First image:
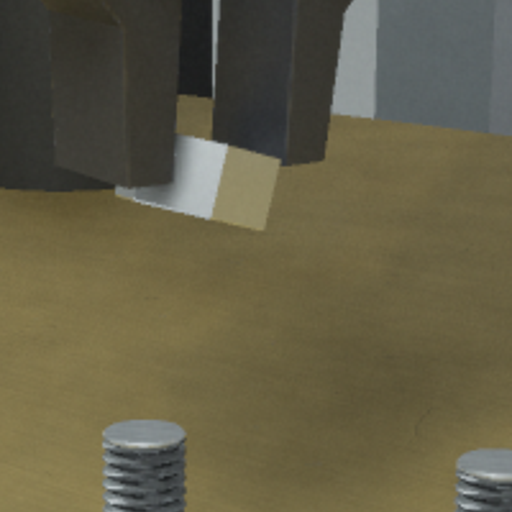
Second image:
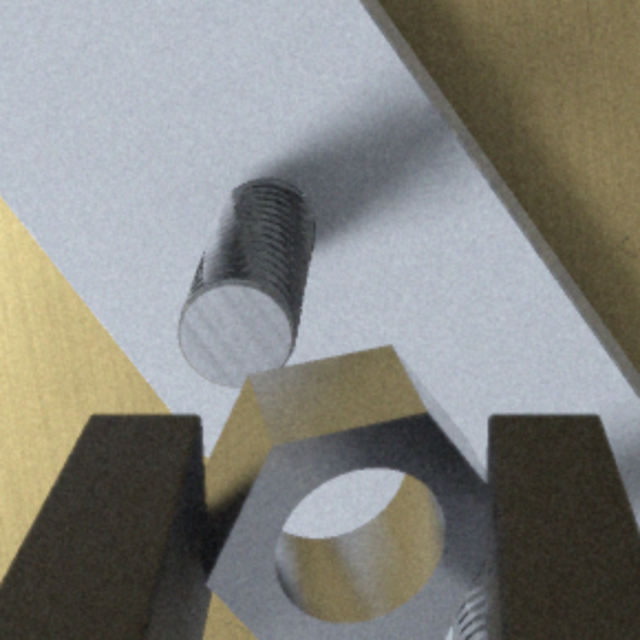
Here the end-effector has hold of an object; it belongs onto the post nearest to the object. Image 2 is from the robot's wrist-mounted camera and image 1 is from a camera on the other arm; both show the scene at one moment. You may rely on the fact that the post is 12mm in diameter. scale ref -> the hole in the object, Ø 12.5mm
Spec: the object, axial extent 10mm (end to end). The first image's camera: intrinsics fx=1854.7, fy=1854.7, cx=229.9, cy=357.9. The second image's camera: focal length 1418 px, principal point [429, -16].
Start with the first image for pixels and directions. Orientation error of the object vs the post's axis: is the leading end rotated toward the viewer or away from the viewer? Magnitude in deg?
Toward, 10°
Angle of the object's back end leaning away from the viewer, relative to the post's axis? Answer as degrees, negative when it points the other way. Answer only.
10
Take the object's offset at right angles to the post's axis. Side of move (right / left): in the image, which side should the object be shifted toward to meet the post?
Left
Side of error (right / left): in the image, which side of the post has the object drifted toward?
Right
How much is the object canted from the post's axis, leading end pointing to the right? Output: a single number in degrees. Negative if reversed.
-13
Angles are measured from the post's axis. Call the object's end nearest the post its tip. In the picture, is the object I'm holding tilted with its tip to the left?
Yes
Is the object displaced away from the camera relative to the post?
Yes
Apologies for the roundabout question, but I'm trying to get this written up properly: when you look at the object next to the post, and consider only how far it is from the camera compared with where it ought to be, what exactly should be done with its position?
Move it closer to the camera
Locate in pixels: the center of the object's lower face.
[188, 213]
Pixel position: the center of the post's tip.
[144, 431]
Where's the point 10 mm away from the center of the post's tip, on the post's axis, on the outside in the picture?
[144, 361]
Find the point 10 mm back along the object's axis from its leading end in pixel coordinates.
[204, 143]
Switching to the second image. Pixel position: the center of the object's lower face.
[330, 467]
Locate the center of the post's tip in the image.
[235, 336]
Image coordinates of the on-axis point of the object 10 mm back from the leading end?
[361, 545]
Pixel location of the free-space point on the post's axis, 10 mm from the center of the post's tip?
[221, 388]
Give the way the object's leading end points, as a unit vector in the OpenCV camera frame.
[-0.28, -0.24, 0.93]
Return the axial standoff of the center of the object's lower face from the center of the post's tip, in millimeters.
28.8 mm
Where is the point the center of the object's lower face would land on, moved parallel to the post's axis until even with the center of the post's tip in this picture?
[350, 300]
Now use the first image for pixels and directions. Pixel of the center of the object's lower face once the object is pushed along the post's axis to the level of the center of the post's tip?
[187, 409]
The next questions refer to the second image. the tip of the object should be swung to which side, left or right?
right
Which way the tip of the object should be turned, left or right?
It should be turned to the right.
